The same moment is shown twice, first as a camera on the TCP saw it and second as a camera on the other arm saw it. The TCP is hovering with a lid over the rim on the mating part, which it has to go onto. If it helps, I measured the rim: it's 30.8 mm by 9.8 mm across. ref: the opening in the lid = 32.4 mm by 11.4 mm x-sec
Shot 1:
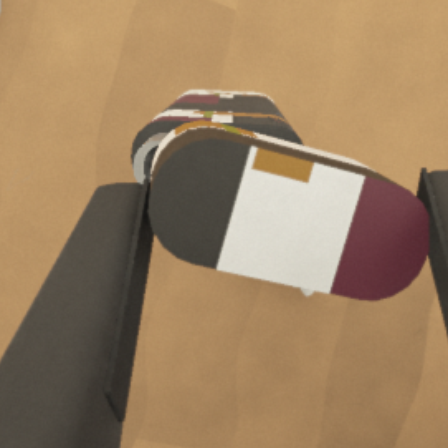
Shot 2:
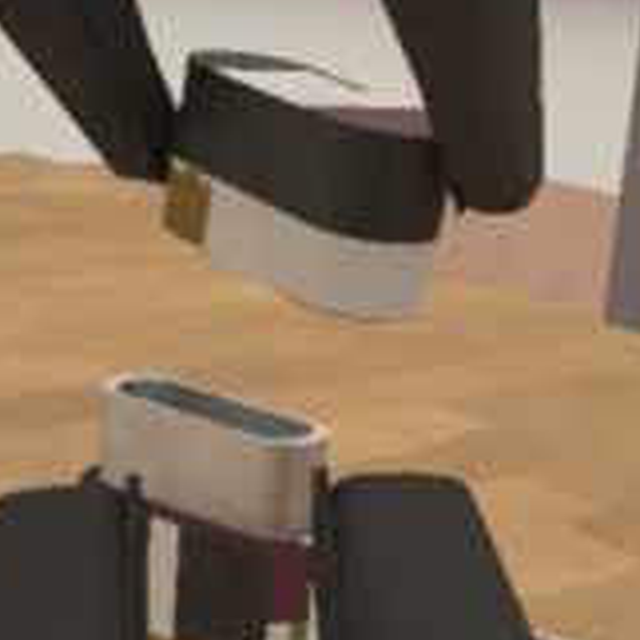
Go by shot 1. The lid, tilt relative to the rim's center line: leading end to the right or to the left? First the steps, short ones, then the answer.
Leading end at (270, 189)
10 mm back along its center line: (282, 205)
If it were straight, that would be at (274, 205)
The difference has a component of 8.5 px to the right
At about 7.15 px/mm, that's 8.5 / 7.15 = 1.2 mm
Its back end leans asin(1.2 / 10) = 7° that way, so its leading end points to the left
So: Left
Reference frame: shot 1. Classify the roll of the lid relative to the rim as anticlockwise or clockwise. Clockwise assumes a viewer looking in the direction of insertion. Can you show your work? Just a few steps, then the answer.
Across its leading end, its midline runs from (256, 237) to (284, 140)
Matched to the rim, that would run from (267, 238) to (272, 138)
So it's rolled about 13° clockwise
So: Clockwise
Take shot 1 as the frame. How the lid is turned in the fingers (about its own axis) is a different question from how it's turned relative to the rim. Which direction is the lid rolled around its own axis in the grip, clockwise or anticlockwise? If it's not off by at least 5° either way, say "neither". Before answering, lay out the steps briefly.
Across its leading end, its midline runs from (256, 237) to (284, 140)
Square in the fingers, that would run from (272, 238) to (267, 138)
So it's rolled about 19° clockwise
So: Clockwise
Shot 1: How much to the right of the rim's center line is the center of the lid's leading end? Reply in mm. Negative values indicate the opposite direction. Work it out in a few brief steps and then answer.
Leading end at (270, 189), rim at (218, 169)
Gap along the axis ≈ 18.4 mm
Pushed straight on, it lands at (264, 166)
Its miss has a component of 46.4 px to the right
Scale that way ≈ 5.41 px/mm
Offset = 46.4 / 5.41 = 8.6 mm
So: 8.6
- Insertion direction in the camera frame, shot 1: [-0.07, -0.16, 0.99]
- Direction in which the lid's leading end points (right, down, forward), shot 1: [-0.19, -0.16, 0.97]
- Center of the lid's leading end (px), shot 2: (287, 264)
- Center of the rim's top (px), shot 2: (212, 407)
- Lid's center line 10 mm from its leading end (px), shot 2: (303, 176)
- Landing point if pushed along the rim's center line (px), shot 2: (275, 424)
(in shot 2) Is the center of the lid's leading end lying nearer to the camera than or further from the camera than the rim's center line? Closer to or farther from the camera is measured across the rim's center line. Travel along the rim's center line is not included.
Nearer
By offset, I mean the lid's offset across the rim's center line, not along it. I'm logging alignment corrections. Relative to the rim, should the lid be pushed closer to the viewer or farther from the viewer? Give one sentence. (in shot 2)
It should be pushed farther from the viewer.
